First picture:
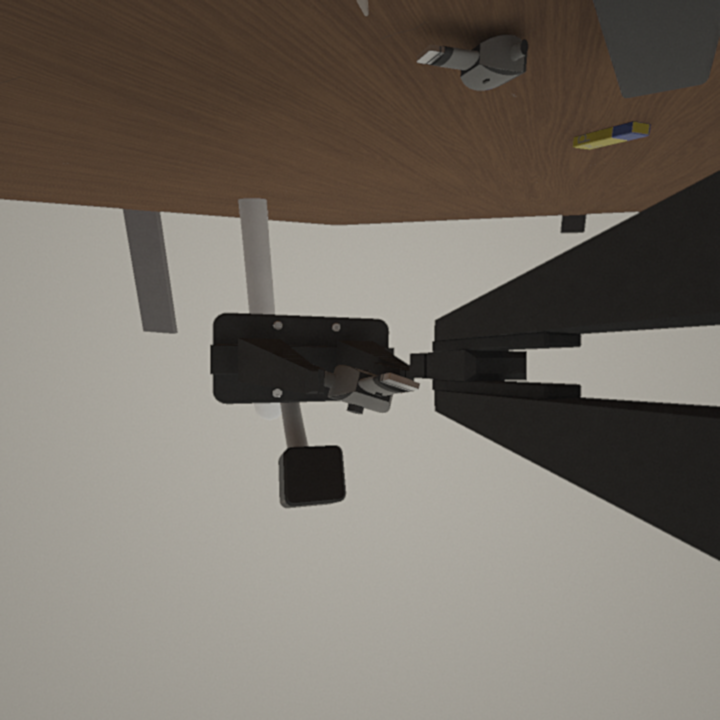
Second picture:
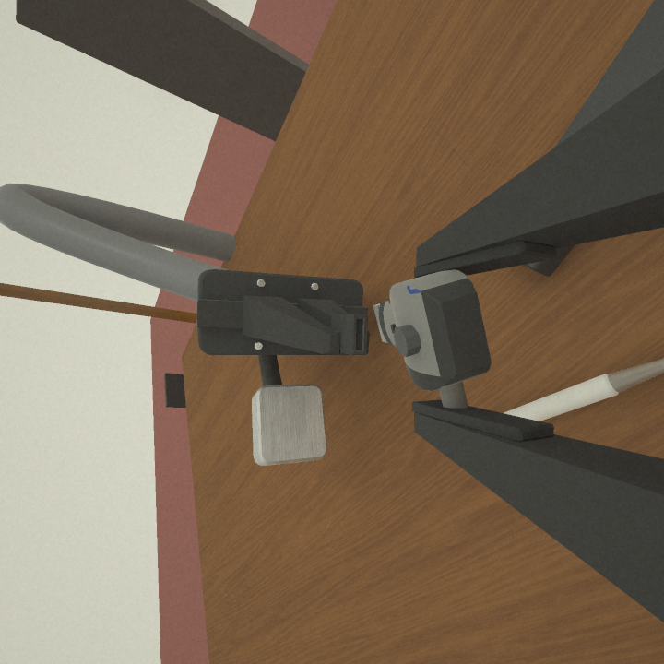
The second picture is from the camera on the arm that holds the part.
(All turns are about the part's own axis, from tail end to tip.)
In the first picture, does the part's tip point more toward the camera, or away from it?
Toward
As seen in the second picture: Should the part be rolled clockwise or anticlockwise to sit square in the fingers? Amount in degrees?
17.0° clockwise
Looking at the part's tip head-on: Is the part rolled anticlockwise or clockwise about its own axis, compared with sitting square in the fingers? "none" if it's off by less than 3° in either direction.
Clockwise
